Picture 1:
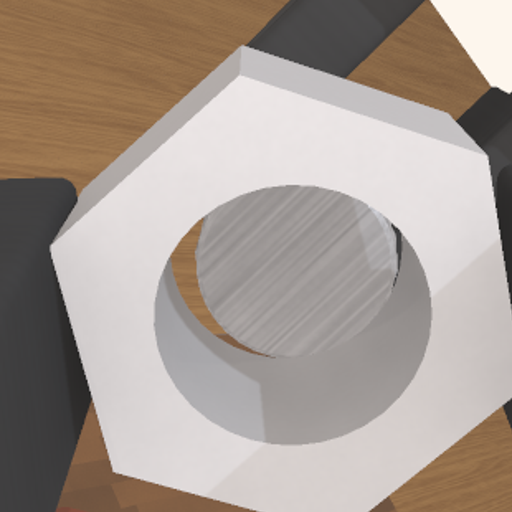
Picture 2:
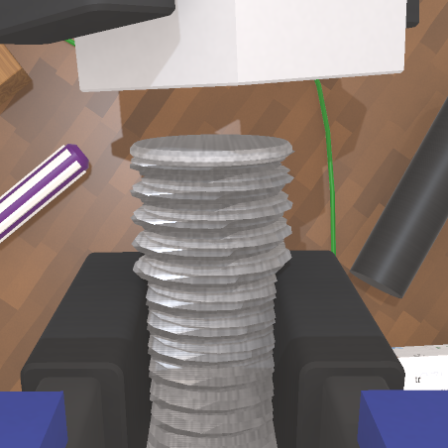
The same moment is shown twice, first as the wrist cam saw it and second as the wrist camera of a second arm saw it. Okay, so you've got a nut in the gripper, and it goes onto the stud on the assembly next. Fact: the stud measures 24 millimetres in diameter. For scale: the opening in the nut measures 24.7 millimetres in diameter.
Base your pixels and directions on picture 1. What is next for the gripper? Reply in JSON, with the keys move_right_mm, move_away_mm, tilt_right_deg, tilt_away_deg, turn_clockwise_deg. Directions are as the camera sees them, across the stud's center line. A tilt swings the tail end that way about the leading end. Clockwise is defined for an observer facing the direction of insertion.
{"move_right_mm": 1.0, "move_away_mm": 4.3, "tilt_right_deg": -2, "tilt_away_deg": -2, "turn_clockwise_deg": 0}
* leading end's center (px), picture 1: (286,250)
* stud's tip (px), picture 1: (296,267)
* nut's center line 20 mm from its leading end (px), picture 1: (293,318)
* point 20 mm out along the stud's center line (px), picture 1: (298,326)
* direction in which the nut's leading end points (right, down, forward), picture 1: [-0.04, -0.30, 0.95]
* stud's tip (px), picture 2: (210,141)
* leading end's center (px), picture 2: (239,80)
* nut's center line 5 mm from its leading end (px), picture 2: (237,41)
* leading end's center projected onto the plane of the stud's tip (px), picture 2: (238,143)
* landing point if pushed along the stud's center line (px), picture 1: (286,231)
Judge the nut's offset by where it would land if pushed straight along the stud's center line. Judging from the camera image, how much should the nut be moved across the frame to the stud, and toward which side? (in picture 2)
3.9 mm toward the left
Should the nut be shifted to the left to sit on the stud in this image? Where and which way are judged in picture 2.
Yes
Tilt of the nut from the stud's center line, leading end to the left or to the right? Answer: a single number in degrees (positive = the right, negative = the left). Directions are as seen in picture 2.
2
